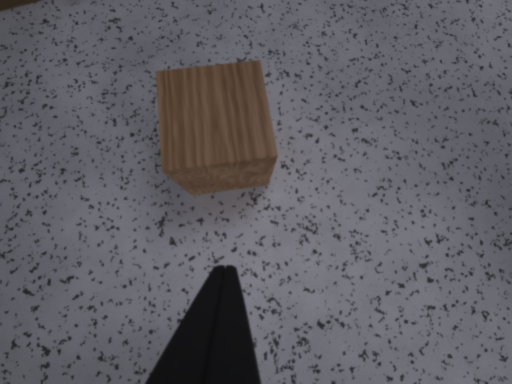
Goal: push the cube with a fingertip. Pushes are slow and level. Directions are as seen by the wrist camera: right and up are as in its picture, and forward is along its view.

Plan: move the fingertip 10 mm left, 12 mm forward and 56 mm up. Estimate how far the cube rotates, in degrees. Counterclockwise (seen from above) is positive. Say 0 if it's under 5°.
-11

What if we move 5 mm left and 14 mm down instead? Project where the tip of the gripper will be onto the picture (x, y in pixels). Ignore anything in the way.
[212, 304]

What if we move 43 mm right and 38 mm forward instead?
[308, 246]

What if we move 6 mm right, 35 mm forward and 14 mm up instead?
[243, 224]

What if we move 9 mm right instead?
[248, 270]
